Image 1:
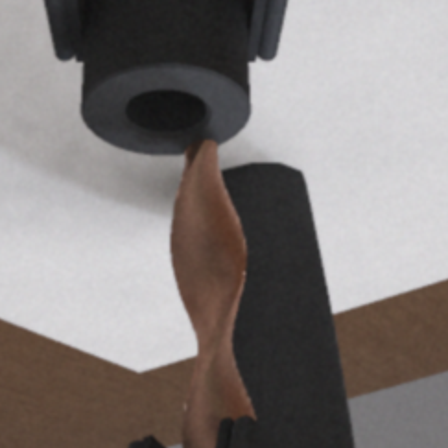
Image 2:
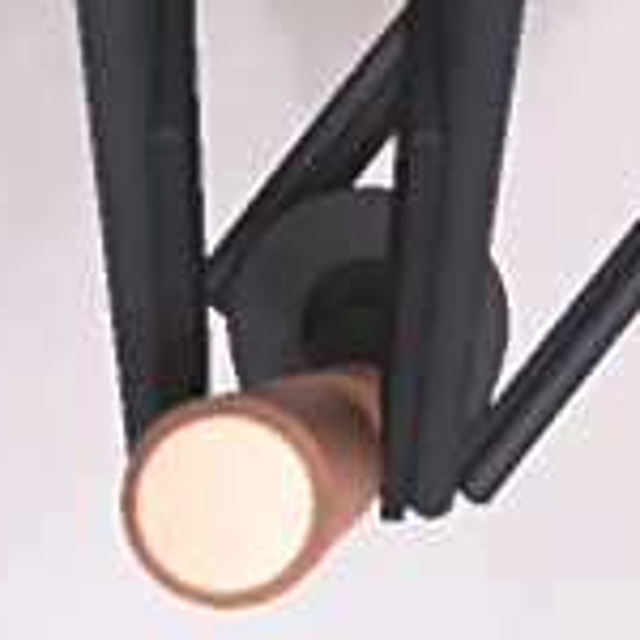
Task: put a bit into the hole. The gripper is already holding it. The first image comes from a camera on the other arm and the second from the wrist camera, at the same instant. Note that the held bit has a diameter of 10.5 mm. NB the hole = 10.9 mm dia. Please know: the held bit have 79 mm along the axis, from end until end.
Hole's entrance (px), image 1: (165, 114)
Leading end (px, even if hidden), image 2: (357, 427)
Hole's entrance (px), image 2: (368, 320)
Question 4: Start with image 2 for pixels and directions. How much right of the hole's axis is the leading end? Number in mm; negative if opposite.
-0.8
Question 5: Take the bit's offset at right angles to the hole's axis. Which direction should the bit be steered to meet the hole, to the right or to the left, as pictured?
It should be steered to the right.
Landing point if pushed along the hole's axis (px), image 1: (200, 144)
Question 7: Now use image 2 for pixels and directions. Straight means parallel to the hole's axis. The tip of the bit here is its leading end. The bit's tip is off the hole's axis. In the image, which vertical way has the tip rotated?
Up
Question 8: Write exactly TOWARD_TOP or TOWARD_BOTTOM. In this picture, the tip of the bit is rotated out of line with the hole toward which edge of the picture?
TOWARD_TOP
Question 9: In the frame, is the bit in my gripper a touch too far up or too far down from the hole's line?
down
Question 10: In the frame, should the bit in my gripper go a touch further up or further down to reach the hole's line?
up
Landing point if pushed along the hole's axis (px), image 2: (357, 429)
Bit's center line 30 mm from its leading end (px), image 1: (215, 366)
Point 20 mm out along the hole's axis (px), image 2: (369, 265)
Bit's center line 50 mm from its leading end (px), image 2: (289, 466)
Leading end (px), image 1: (201, 151)
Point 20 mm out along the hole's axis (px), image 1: (165, 250)
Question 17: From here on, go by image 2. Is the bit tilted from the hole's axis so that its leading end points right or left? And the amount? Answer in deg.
Right, 5°
